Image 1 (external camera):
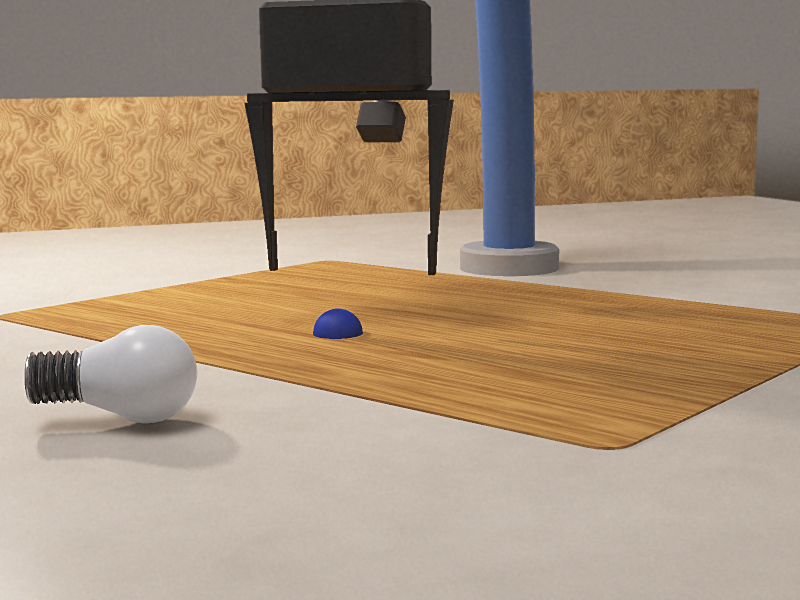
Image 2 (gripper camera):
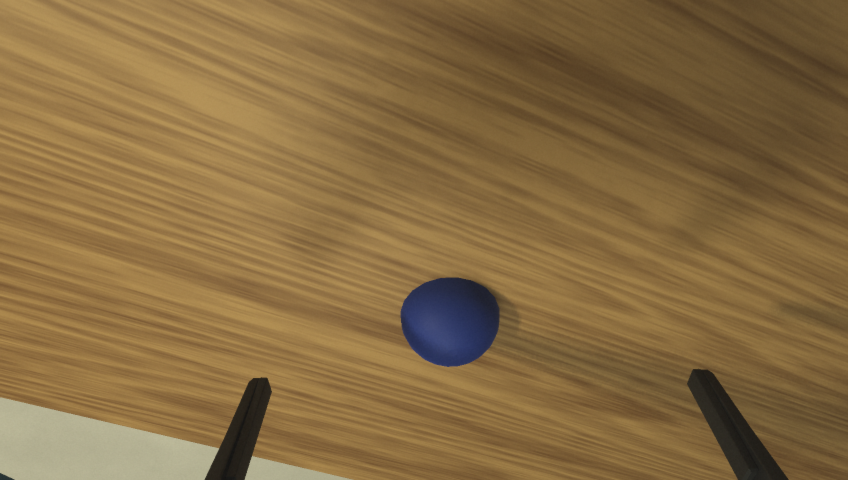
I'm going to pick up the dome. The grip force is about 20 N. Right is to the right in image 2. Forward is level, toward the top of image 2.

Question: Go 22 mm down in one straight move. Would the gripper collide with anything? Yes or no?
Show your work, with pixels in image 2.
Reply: Path of the gripper's tip: (477, 379) to (471, 319)
Height above the table: 39 mm to 17 mm
Nothing is in the way.
Answer: No
